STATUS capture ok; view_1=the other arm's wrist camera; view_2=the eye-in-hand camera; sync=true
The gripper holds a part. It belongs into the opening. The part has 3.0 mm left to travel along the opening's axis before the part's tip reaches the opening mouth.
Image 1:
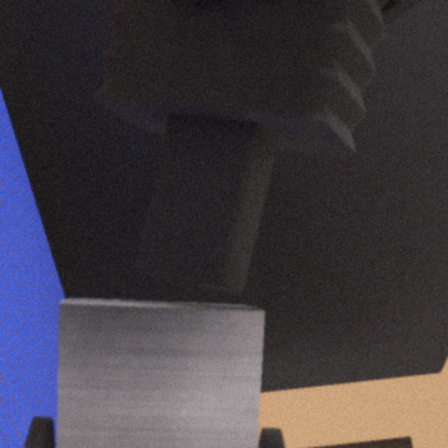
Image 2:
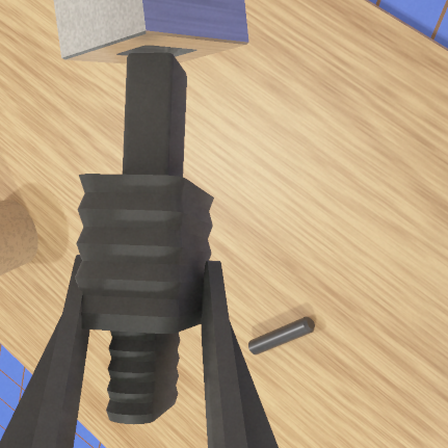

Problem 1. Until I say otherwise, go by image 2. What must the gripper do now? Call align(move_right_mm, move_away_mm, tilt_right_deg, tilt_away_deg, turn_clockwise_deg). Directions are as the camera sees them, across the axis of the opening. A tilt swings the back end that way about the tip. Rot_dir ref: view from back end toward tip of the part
align(0.1, 5.2, 9, 6, -31)
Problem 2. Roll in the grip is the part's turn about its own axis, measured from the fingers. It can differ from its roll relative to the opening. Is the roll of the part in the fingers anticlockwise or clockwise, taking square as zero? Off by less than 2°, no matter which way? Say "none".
anticlockwise
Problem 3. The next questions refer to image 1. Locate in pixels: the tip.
(189, 283)
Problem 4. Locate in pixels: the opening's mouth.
(160, 302)
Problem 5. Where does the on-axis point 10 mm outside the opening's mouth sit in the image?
(162, 232)
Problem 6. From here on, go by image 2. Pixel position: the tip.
(158, 64)
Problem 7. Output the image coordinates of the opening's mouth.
(157, 52)
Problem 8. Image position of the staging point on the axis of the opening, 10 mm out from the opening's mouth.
(164, 107)
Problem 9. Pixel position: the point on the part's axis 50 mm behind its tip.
(147, 344)
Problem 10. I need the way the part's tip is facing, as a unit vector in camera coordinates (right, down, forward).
[0.04, -1.00, -0.04]
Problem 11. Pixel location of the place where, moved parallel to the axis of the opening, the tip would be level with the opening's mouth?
(156, 46)
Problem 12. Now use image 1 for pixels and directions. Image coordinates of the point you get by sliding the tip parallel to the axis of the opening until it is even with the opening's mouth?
(188, 304)
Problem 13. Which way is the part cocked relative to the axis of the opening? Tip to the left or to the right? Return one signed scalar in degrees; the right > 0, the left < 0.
-11
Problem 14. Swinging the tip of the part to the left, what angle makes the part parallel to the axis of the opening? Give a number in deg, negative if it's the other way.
-11
